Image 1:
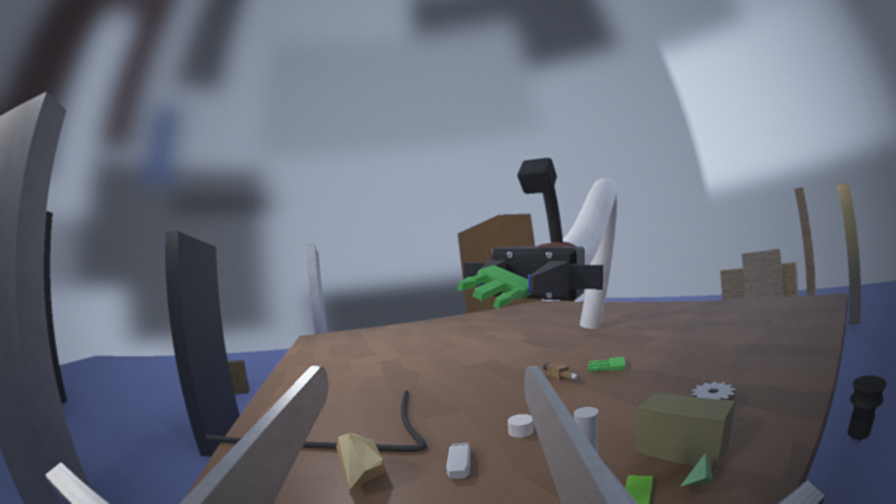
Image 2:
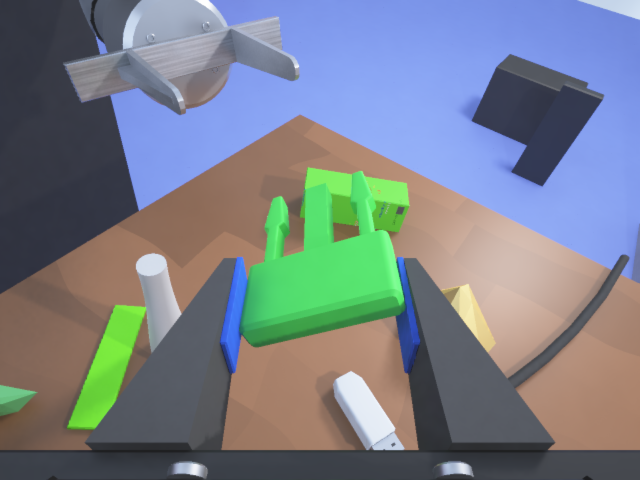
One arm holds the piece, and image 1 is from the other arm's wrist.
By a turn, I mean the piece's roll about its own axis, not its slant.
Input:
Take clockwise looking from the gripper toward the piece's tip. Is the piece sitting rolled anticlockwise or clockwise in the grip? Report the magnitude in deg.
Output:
anticlockwise, 20 degrees
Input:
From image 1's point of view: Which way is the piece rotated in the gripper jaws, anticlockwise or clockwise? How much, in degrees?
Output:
clockwise, 20 degrees
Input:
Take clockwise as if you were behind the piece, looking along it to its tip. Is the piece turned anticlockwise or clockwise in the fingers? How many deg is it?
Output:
anticlockwise, 20 degrees
